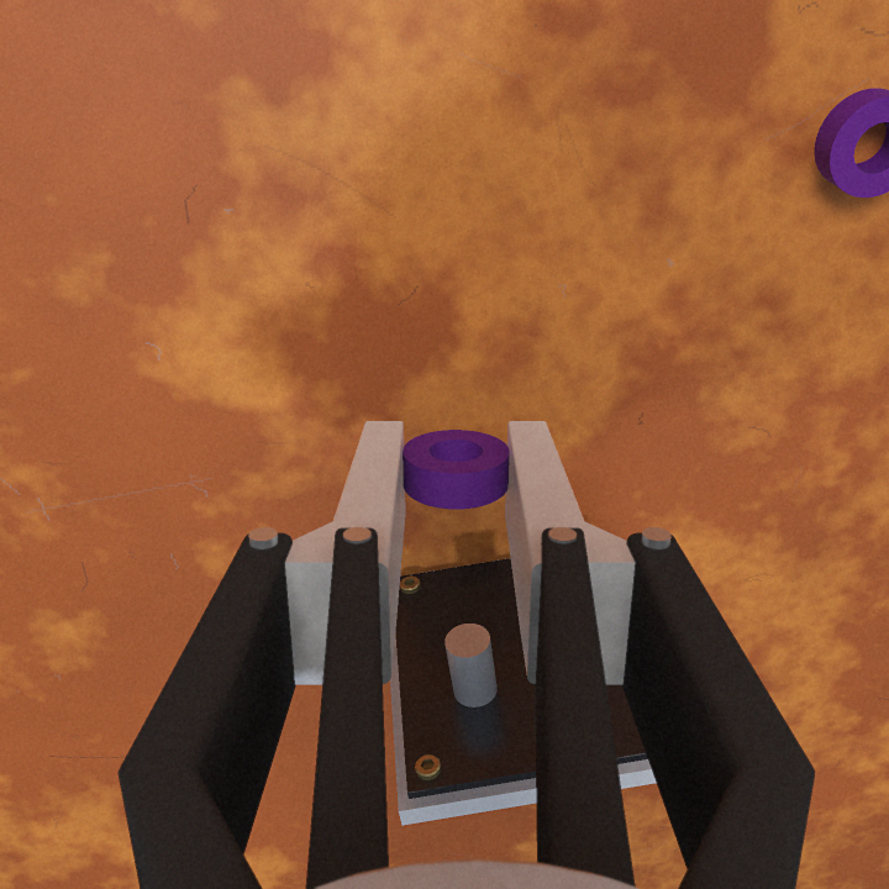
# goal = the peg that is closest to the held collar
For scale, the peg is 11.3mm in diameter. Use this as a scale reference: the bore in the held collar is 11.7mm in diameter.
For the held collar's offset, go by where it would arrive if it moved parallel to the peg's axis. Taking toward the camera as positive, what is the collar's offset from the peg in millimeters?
-1 mm
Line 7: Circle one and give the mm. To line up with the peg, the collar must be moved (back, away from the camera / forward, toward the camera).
Forward, toward the camera, 1 mm
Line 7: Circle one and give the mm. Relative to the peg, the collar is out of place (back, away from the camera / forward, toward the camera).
Back, away from the camera, 1 mm
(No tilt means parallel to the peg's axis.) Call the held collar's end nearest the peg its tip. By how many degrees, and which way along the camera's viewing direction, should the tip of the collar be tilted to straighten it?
10° away from the camera
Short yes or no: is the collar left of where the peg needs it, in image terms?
No
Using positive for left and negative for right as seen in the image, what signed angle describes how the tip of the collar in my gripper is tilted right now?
8°
